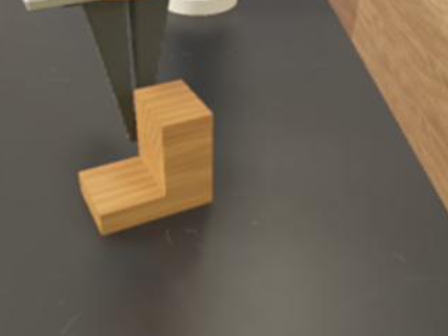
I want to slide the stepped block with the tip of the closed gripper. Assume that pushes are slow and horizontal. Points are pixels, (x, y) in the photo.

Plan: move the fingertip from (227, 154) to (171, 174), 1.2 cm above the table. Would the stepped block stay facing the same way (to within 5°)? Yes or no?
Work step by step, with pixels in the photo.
In the photo, it goes mostly left.
The center of mass is at (161, 158). Projected to the push's height, it's at (162, 177).
The push's line passes through the center of mass.
Pushing left, through the center of mass, slides it with almost no turn.
Answer: Yes
